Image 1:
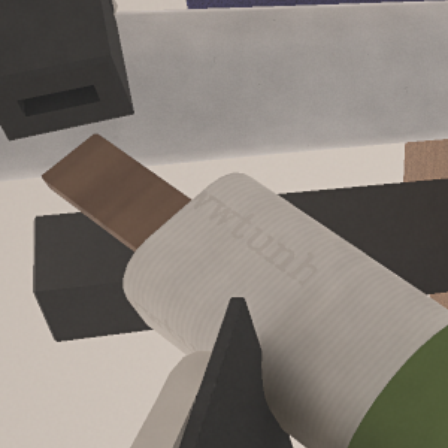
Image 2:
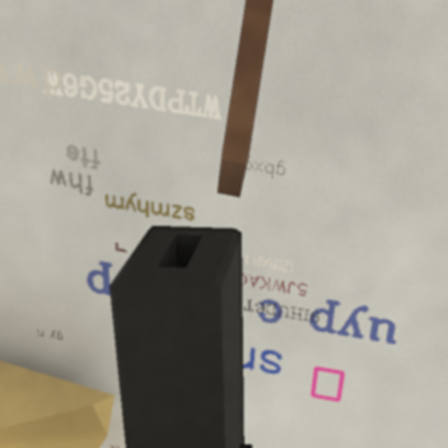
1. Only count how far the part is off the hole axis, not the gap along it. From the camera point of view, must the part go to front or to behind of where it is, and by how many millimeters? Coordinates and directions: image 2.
To behind, 1 mm
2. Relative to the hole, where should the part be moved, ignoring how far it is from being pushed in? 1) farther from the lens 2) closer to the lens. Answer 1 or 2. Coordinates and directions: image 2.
1
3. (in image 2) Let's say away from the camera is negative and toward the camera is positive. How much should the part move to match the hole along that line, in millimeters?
-1 mm
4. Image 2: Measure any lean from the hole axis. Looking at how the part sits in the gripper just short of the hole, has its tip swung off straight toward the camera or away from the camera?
Its tip has swung 31° toward the camera.
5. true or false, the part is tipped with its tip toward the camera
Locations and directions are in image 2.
true
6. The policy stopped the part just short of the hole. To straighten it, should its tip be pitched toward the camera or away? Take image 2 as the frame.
Its tip should be pitched away from the camera.
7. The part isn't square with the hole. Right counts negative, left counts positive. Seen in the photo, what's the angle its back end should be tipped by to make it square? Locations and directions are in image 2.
11°
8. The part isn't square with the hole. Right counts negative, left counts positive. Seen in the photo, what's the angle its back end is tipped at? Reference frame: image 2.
-11°
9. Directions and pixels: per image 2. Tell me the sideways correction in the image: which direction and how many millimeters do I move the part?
Left, 3 mm
